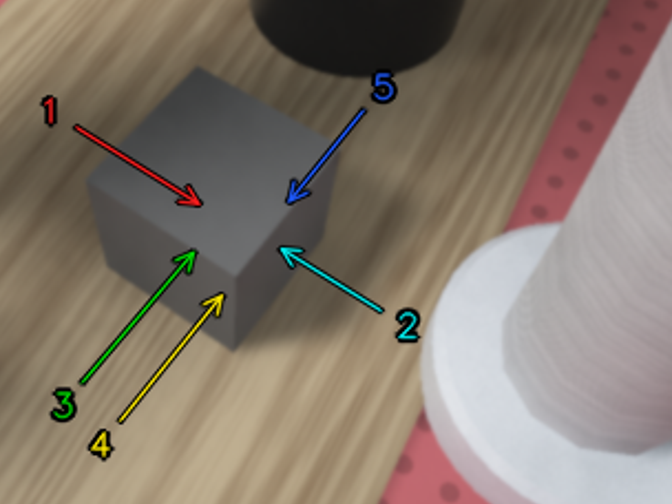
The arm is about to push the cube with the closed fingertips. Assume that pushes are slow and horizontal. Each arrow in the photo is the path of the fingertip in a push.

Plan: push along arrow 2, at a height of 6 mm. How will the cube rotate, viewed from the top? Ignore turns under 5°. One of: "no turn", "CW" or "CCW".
CCW
